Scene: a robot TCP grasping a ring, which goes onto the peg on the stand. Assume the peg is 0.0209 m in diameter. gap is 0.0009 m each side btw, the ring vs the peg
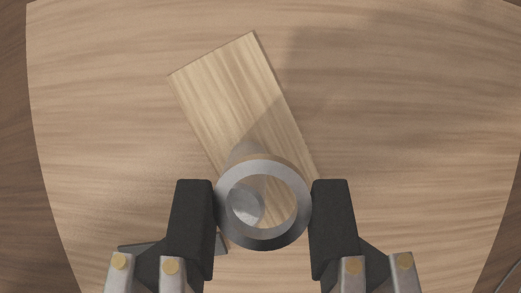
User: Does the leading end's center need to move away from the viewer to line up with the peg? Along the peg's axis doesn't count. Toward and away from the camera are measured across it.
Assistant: Yes
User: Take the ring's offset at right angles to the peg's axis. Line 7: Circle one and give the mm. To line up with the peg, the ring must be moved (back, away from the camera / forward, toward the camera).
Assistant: Back, away from the camera, 8.8 mm
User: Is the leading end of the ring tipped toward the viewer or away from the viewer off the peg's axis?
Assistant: Away
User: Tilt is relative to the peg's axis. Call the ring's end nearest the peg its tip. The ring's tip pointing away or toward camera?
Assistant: away
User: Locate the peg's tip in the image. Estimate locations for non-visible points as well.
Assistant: (236, 210)
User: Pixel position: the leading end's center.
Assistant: (262, 198)
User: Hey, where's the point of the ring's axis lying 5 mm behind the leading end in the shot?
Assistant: (261, 204)
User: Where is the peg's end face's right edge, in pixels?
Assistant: (260, 213)
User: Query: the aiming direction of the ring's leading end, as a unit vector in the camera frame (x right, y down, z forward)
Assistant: [0.07, -0.20, 0.98]
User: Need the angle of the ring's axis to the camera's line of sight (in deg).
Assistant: 22
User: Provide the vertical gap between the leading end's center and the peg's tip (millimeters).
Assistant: 5.2
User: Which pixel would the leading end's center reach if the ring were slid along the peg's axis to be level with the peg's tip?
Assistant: (263, 192)
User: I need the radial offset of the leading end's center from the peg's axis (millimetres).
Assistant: 12.3
